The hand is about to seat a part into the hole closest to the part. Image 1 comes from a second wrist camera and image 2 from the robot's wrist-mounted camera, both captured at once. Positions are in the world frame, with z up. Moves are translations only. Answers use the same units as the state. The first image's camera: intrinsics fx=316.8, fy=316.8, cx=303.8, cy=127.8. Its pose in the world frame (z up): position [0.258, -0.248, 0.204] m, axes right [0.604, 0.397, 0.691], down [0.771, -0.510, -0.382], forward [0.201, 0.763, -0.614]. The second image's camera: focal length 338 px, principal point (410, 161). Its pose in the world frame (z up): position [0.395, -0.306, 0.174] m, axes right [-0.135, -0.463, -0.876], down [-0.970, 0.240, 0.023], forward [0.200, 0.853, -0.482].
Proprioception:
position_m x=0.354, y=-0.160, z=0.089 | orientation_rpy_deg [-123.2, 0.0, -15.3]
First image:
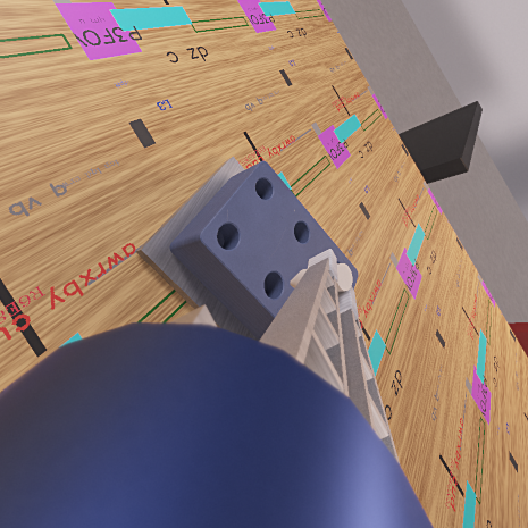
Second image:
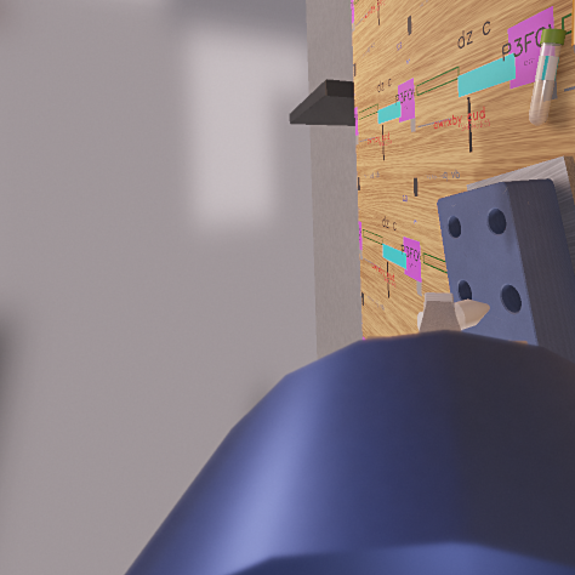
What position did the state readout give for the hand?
x=0.354, y=-0.160, z=0.089
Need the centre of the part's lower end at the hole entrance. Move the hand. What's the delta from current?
x=0.001, y=0.001, z=-0.016
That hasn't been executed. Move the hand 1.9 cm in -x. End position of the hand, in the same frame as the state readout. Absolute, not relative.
x=0.335, y=-0.160, z=0.089
